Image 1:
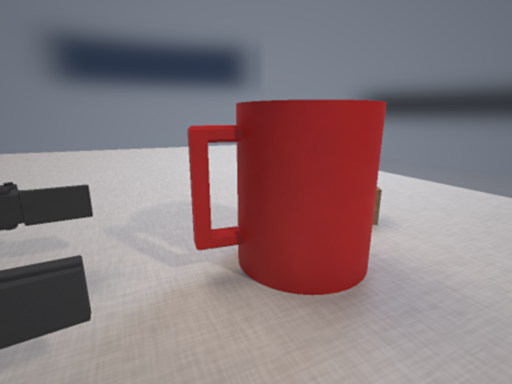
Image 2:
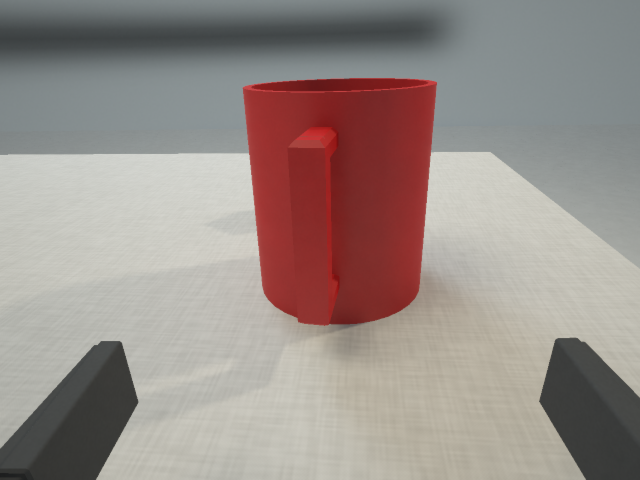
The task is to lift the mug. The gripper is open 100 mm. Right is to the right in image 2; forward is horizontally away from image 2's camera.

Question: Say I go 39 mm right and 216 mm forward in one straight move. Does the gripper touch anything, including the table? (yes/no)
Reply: yes
